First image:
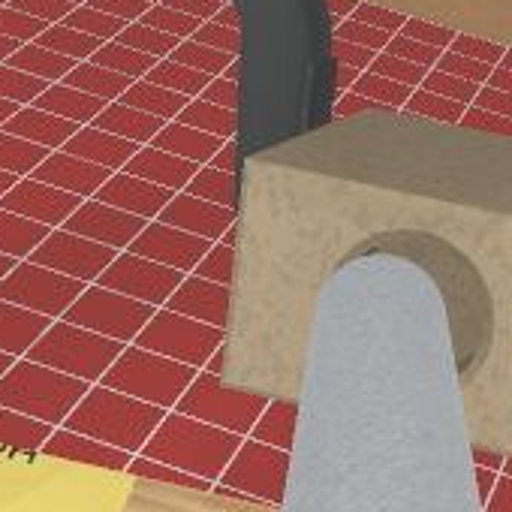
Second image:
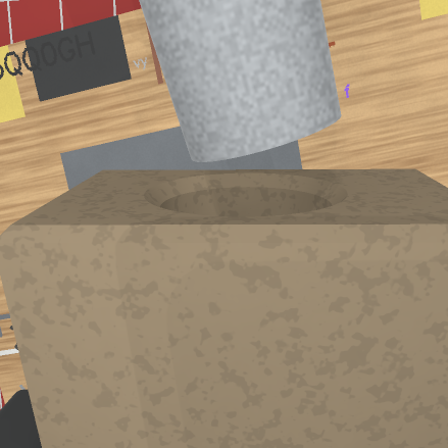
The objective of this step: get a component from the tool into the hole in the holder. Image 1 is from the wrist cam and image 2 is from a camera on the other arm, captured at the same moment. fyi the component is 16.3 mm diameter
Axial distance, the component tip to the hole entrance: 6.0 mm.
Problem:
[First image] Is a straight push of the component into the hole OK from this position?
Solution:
Not yet. Tilt the component's back end 16° left, pivoting on its tip. Move the component 2 mm right and 1 mm toward the bottom of the picture. Then guide it straight in.
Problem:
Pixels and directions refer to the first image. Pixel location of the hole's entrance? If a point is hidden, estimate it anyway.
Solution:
(406, 319)
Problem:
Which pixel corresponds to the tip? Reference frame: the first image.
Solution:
(380, 321)
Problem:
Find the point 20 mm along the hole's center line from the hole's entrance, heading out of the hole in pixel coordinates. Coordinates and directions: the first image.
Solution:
(363, 361)
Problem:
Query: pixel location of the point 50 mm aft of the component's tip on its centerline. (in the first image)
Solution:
(381, 452)
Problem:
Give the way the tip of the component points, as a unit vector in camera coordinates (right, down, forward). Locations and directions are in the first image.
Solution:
[0.01, -0.43, 0.90]
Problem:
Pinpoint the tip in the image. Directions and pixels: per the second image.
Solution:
(264, 135)
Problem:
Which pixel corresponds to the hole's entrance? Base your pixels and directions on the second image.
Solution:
(245, 190)
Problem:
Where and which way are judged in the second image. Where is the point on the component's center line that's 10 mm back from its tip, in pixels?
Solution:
(237, 31)
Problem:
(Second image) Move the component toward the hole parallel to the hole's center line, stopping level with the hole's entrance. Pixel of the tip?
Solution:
(264, 192)
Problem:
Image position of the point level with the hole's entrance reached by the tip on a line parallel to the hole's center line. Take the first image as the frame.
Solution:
(392, 309)
